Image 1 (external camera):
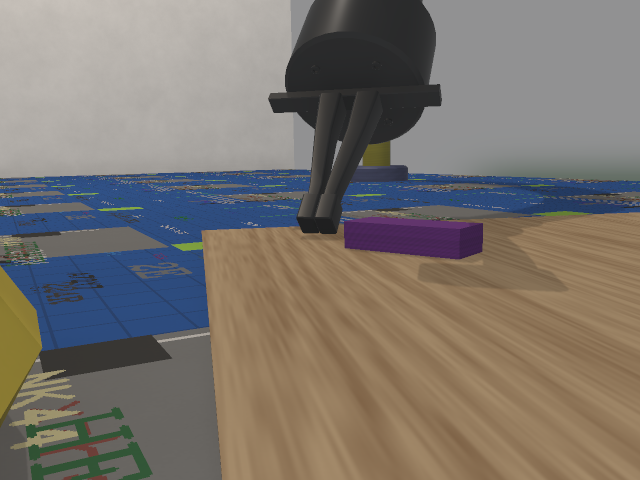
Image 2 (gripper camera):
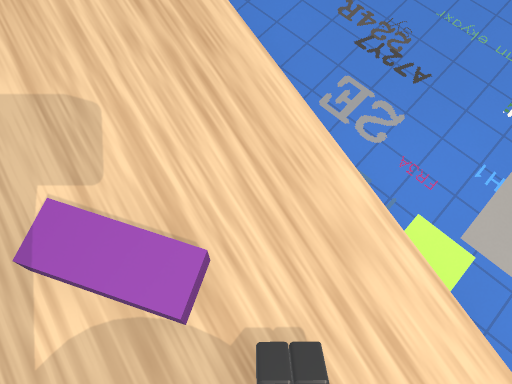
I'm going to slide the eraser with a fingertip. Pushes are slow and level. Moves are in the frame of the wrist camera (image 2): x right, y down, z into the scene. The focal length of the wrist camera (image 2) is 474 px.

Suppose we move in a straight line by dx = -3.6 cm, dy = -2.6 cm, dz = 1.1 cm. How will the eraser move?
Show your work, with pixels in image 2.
The push goes from (288, 359) to (166, 258).
In image 2, it goes mostly left.
The center of mass is at (115, 260).
The push's line passes above the center of mass.
Pushing left, above the center of mass, turns it counterclockwise.
Answer: It slides, and turns counterclockwise by about 15° (seen from above).
